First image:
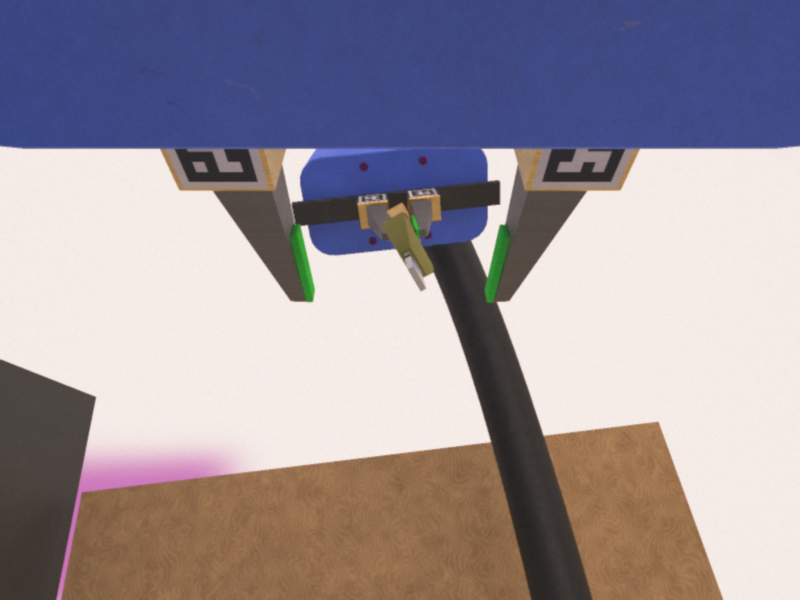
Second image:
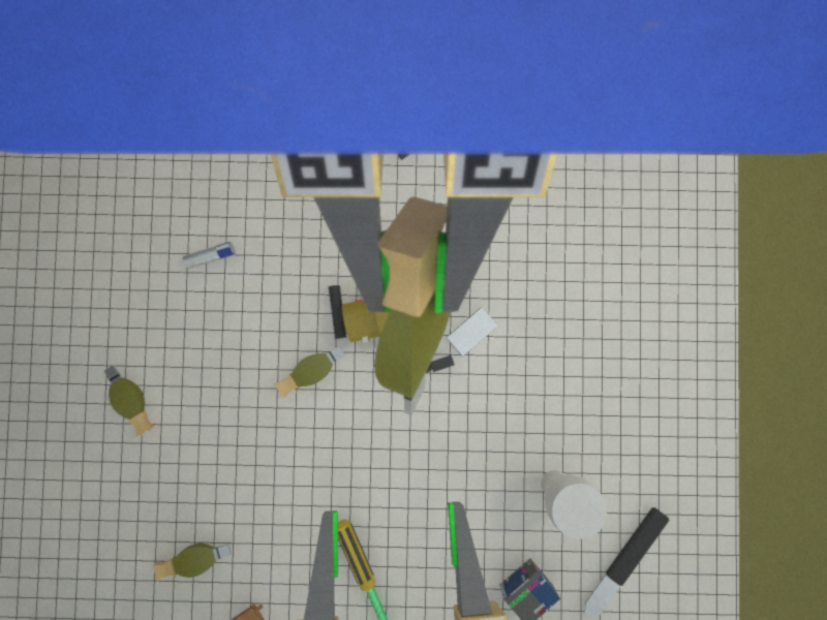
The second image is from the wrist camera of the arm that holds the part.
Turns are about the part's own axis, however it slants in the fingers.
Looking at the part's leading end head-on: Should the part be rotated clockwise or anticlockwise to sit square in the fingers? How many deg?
24° clockwise
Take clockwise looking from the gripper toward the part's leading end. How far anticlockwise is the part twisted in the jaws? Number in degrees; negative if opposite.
-24
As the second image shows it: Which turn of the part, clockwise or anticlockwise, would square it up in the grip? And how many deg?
24° anticlockwise
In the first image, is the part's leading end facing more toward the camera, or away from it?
toward
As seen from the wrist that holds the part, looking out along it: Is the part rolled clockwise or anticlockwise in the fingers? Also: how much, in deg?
24° clockwise
